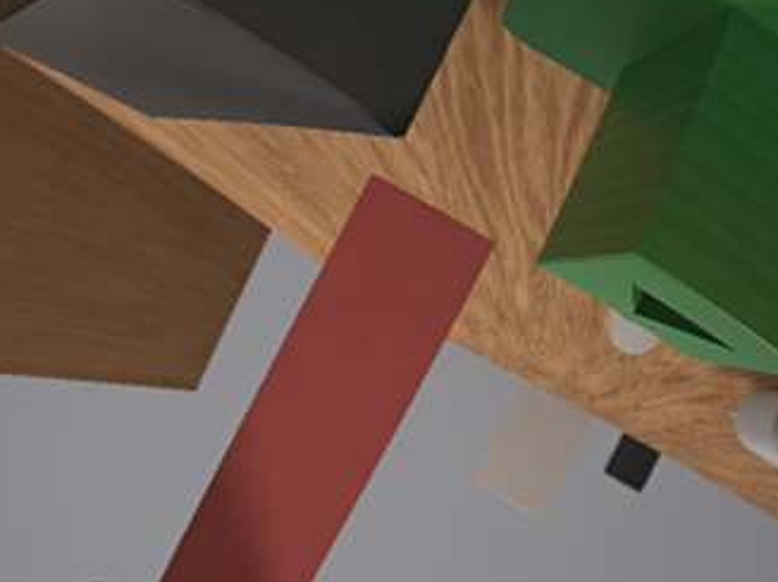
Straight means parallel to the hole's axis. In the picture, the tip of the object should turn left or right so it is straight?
left
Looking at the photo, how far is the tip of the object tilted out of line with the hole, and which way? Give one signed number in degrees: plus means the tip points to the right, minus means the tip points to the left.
2°
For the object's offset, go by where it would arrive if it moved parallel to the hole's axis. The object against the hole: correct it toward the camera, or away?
away
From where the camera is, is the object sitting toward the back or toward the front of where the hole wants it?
front
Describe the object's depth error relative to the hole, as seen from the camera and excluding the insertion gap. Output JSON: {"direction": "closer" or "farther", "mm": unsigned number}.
{"direction": "closer", "mm": 10.2}
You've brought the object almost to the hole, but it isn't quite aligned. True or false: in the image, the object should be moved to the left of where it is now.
False
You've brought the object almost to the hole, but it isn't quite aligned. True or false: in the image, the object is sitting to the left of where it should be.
True
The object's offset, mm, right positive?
-30.9 mm
